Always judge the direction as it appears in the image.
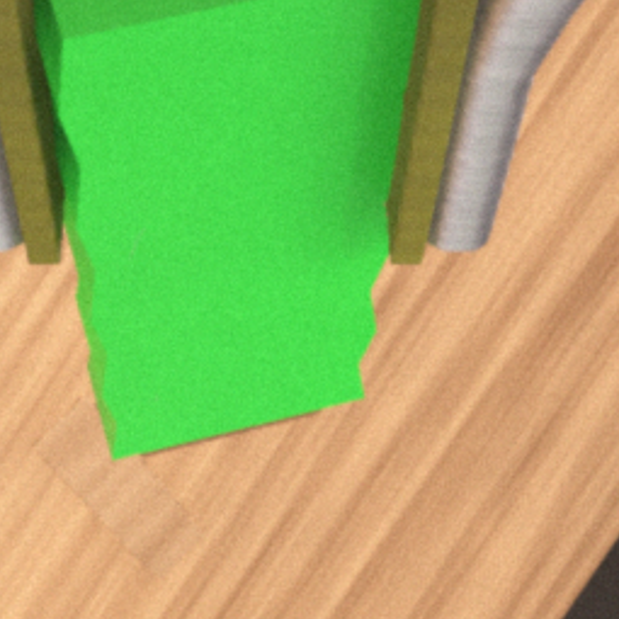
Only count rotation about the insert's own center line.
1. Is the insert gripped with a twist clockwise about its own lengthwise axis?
No

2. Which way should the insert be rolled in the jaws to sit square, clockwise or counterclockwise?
Clockwise
